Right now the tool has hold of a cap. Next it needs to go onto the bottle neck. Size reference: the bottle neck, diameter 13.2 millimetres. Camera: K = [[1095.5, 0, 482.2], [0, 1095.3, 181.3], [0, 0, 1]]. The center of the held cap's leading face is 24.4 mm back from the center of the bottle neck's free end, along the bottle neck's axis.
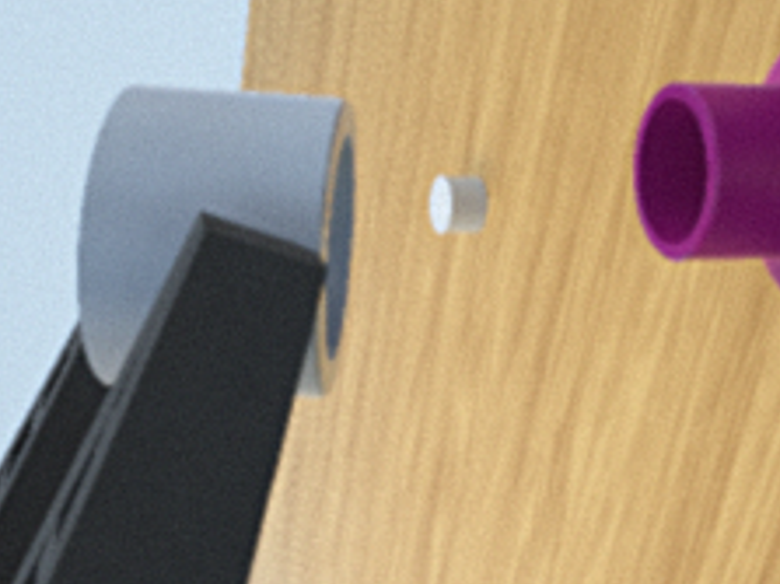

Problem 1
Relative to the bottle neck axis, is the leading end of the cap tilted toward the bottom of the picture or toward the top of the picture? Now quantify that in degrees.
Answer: 4° down
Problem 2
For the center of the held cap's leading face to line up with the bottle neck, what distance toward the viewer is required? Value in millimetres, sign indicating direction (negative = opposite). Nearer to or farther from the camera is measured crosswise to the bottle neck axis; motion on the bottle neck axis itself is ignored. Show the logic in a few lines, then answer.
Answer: Leading end at x=340, y=247, bottle neck at x=670, y=171
Gap along the axis ≈ 24.4 mm
Pushed straight on, it lands at x=674, y=240
Its miss has a component of 2.5 px toward the viewer
Scale that way ≈ 6.47 px/mm
Offset = 2.5 / 6.47 = 0.4 mm
So: -0.4
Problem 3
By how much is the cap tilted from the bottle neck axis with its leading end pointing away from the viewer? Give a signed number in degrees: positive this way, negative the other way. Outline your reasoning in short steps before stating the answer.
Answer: If it were straight, the cap would be seen about 80° from end-on
It's seen about 96° from end-on
Its tail end leans 96 - 80 = 16° away from the viewer, so its leading end points toward the viewer
So: -16
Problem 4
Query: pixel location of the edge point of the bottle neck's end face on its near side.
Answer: x=716, y=168
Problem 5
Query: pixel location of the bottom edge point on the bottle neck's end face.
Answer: x=671, y=261
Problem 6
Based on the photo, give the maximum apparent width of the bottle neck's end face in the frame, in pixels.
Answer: 180
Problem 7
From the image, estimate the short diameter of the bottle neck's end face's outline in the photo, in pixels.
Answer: 84
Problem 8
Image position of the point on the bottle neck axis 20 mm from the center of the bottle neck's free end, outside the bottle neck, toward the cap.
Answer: x=404, y=171
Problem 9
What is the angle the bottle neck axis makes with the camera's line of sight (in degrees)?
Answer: 62
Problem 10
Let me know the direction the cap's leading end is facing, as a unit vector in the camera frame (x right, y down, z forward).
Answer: [1.00, 0.07, 0.02]
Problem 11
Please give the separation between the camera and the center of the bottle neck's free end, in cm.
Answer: 8.1 cm
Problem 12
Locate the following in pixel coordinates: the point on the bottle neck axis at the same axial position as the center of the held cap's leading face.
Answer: x=339, y=171
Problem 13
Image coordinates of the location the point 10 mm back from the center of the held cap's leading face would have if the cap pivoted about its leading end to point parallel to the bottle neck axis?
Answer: x=183, y=250
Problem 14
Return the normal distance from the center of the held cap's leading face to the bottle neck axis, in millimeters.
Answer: 5.0
